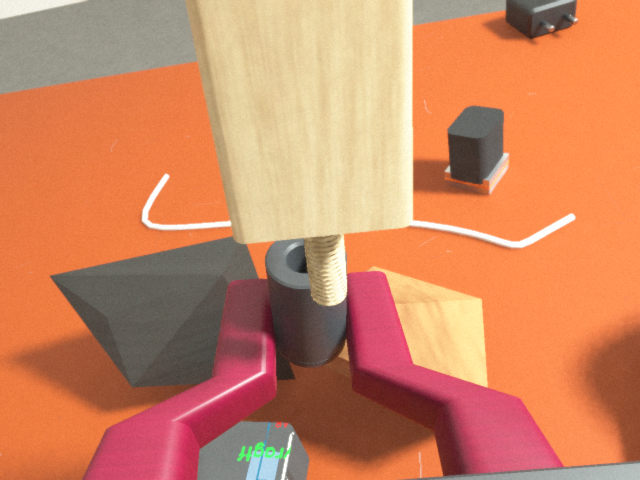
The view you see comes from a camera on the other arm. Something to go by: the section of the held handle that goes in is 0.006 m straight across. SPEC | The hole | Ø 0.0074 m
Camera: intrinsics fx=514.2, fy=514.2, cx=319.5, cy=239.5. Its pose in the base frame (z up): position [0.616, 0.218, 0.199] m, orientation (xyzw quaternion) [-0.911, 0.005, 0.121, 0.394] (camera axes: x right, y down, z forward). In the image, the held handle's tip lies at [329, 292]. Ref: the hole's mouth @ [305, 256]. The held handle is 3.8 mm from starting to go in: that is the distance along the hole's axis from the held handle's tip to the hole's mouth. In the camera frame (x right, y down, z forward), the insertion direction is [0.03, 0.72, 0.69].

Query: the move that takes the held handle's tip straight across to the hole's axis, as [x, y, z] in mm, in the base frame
[-5.2, 11.8, 1.0]

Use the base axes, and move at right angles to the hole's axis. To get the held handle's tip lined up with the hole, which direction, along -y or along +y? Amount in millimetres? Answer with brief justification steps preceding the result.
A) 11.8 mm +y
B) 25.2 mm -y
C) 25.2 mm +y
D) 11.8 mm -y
Move right ≈ -3.8 mm, along [0.97, 0.12, -0.20]
Move farther from the camera ≈ 12.4 mm, along [-0.12, 0.99, 0.02]
y: -3.8 × 0.12 + 12.4 × 0.99 = 11.8 mm
Final answer: A

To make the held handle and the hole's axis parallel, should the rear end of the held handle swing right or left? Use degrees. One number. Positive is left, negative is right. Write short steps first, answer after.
Tip at [329, 292]
30 mm back along its center line: [312, 132]
If it were straight, that would be at [325, 133]
The difference has a component of 12.8 px left
At about 8.1 px/mm, that's 12.8 / 8.1 = 1.6 mm
Its rear end leans asin(1.6 / 30) = 3° that way, so its tip points right
Final answer: -3

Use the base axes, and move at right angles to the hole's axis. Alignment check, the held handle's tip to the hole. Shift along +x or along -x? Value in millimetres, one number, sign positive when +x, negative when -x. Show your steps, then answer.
Move right ≈ -3.8 mm, along [0.97, 0.12, -0.20]
Move farther from the camera ≈ 12.4 mm, along [-0.12, 0.99, 0.02]
x: -3.8 × 0.97 + 12.4 × -0.12 = -5.2 mm
Final answer: -5.2

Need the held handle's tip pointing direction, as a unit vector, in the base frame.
[-0.15, -0.01, -0.99]

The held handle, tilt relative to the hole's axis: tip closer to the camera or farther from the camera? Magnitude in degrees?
1° closer

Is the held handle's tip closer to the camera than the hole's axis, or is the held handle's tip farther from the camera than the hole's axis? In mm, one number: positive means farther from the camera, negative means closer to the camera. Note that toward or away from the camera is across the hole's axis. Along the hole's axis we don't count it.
-12.4

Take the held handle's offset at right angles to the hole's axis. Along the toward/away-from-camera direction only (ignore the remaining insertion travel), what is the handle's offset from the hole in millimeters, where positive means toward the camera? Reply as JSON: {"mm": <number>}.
{"mm": 12.4}

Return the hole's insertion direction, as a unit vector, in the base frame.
[-0.20, 0.00, -0.98]

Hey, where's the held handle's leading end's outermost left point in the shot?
[311, 294]

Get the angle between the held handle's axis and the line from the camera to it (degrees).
41

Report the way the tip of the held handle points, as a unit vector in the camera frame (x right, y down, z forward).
[0.08, 0.73, 0.68]

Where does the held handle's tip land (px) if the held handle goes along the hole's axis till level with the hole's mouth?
[329, 307]
